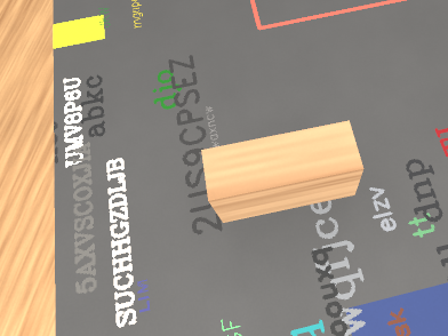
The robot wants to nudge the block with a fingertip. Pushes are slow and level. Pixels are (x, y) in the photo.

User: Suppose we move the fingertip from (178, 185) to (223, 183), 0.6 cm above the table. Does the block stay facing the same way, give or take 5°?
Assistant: Yes
